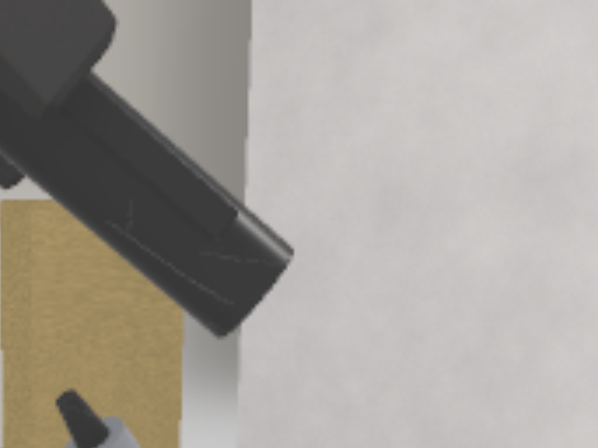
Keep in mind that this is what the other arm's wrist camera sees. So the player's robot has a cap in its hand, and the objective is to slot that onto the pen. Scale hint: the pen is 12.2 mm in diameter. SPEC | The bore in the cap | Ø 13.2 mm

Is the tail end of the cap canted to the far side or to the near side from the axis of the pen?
Far side
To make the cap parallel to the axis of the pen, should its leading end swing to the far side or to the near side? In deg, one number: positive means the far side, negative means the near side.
19
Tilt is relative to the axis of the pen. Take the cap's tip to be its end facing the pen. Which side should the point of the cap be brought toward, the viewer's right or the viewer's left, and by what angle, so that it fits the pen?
The viewer's left, 20°
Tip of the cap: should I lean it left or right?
Left.
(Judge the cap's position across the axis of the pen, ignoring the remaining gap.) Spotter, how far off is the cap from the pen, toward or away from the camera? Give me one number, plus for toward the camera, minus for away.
+12.5 mm
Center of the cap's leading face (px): (256, 295)
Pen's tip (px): (65, 396)
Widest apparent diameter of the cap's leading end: 117 px
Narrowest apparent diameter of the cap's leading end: 15 px
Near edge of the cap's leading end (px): (259, 303)
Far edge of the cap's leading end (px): (253, 287)
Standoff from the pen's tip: 4.2 mm
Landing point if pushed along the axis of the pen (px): (268, 319)
